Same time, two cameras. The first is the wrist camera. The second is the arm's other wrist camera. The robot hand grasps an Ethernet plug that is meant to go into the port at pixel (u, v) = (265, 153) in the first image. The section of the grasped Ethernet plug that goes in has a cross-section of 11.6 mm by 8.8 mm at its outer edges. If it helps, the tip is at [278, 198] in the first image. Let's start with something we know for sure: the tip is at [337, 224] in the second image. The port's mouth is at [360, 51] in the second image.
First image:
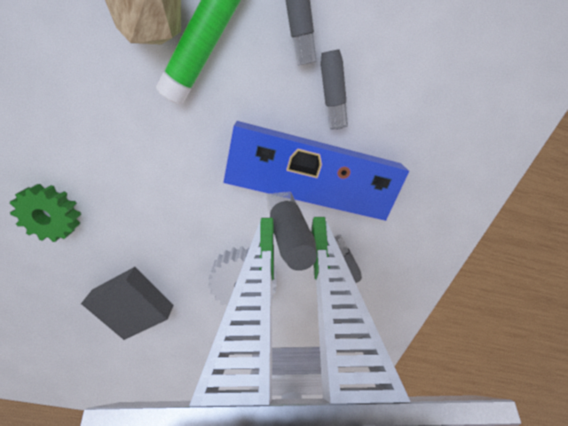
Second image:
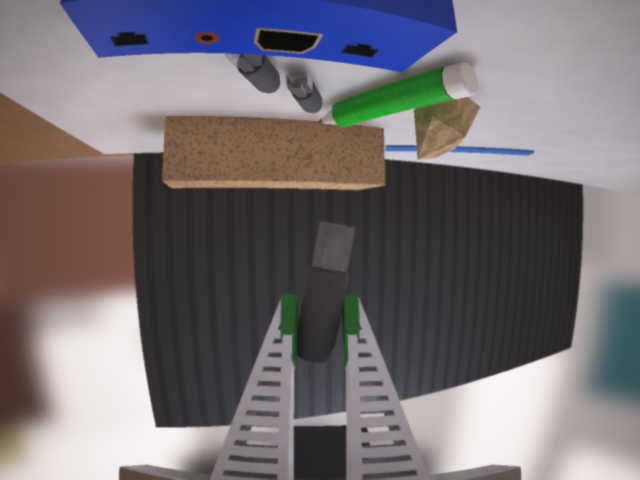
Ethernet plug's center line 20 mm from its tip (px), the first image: [287, 220]
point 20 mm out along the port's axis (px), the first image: [264, 162]
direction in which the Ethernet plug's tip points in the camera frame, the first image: [-0.19, -0.50, 0.85]
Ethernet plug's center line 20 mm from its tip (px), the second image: [326, 284]
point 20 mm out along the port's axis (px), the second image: [361, 100]
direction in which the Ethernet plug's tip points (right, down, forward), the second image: [0.18, -0.98, -0.01]
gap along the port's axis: 64 mm
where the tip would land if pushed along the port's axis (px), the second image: [336, 45]
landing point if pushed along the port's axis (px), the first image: [279, 158]
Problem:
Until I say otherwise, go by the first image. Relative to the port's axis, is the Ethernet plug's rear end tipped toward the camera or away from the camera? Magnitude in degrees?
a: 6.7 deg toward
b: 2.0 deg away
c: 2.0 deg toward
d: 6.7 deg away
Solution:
b
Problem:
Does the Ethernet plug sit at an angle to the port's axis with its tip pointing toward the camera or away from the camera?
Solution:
toward
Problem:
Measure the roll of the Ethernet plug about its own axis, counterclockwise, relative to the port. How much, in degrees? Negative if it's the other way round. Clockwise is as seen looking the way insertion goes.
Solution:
15.3
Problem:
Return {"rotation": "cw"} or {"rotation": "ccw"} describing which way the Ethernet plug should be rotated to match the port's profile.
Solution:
{"rotation": "cw"}
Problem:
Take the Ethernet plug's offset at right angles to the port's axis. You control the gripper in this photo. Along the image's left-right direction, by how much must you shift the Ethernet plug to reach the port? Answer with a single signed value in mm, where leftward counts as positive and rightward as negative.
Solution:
+9 mm
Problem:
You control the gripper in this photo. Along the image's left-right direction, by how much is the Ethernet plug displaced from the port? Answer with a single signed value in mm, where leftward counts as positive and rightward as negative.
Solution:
-9 mm
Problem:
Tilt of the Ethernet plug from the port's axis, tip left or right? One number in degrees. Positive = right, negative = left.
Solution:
-10.6
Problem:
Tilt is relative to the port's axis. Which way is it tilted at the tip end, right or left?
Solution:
left
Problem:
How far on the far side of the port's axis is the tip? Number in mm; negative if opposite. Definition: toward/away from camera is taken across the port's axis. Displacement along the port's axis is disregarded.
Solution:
3
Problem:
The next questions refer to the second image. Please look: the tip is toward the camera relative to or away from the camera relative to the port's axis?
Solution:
toward
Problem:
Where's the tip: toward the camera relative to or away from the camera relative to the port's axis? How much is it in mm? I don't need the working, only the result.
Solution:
4 mm toward
